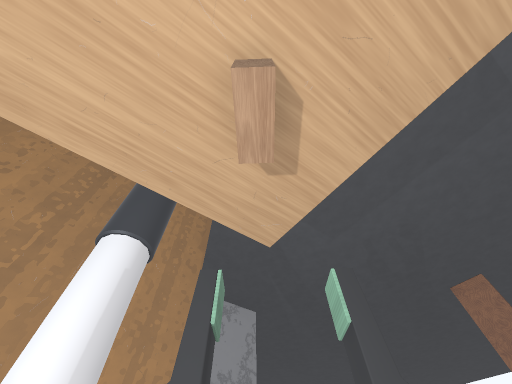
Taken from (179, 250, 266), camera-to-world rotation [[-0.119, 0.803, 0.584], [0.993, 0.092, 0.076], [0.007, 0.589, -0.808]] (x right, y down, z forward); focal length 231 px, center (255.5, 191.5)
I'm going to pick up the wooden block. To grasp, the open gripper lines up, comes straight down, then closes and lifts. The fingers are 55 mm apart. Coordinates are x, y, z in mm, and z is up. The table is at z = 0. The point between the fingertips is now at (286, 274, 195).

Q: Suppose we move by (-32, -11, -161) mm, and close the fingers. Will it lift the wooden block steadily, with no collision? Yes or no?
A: Yes

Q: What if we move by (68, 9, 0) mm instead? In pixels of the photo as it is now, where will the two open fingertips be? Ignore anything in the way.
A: (232, 336) and (311, 335)

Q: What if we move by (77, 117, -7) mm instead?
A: (369, 338) and (439, 337)

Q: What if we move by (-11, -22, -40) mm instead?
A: (195, 211) and (282, 210)

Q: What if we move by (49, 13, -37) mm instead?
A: (242, 275) and (312, 274)
